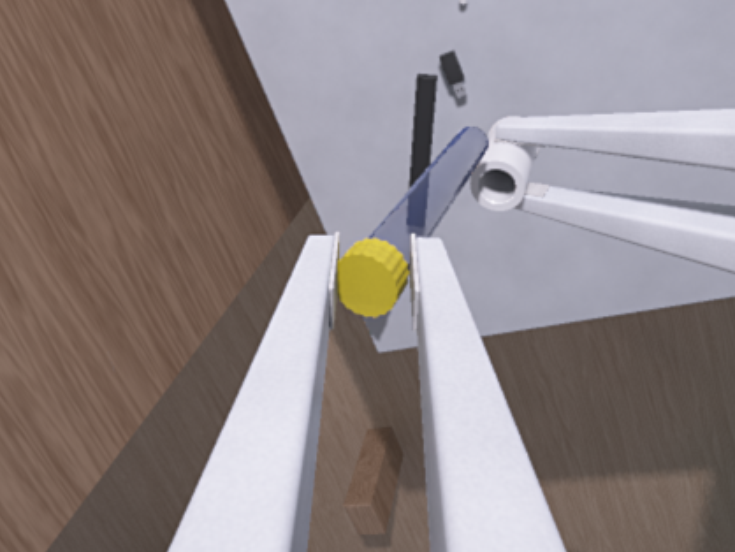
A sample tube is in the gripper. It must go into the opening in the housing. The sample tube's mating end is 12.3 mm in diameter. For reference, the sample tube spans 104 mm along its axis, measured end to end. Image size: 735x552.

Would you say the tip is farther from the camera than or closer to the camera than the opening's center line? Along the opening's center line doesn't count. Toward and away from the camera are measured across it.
Closer
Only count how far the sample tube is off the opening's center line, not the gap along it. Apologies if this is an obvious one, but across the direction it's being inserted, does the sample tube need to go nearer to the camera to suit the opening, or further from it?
further
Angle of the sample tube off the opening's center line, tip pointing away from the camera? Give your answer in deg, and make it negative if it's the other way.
2
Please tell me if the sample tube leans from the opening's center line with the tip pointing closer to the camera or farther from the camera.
Farther
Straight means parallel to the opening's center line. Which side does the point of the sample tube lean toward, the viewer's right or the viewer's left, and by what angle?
The viewer's right, 3°
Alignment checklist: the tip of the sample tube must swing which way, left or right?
left
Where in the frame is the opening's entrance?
(497, 186)
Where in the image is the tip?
(472, 141)
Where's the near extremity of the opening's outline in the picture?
(504, 171)
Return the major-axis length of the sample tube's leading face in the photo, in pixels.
31 px
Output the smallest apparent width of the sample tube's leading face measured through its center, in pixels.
28 px
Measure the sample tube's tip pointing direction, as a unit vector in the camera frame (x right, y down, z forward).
[0.37, -0.32, 0.87]
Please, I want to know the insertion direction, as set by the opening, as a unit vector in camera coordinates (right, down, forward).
[0.34, -0.37, 0.87]
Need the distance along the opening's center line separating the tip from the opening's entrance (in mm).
5.3 mm
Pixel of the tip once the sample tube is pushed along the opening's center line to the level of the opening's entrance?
(475, 137)
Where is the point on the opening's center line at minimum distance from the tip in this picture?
(494, 192)
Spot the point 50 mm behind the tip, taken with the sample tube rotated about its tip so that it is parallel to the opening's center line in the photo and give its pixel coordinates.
(439, 200)
